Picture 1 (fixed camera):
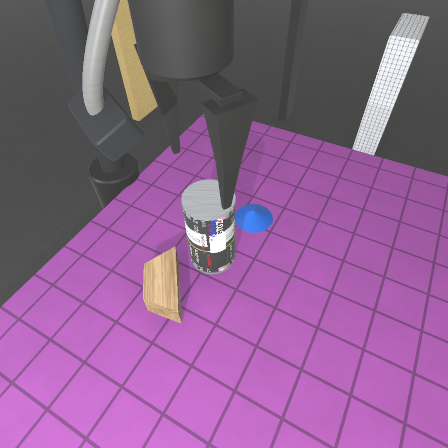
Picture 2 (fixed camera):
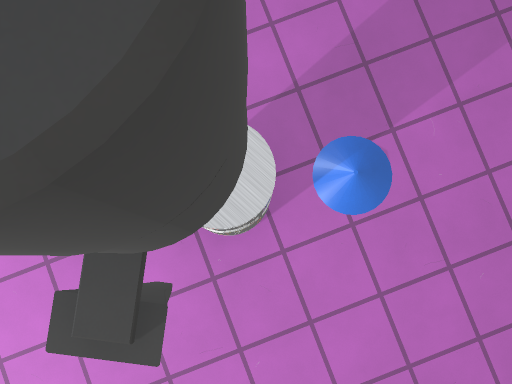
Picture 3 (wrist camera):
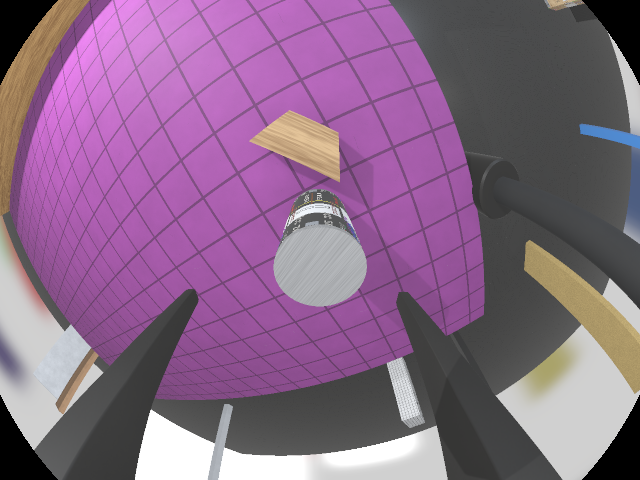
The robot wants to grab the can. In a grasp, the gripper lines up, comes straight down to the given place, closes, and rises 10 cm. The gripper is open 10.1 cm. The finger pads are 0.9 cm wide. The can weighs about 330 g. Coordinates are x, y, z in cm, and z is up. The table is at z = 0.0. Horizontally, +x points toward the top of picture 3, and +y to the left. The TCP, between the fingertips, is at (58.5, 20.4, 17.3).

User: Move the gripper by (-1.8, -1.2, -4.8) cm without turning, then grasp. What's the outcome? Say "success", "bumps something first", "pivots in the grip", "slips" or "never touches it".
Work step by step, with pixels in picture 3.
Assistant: Open fingertips: (246, 274) and (387, 274)
Their height above the table: 12.5 cm
Way in: clear.
Between the pads: nothing. They close 0.3 cm short of it.
Answer: never touches it
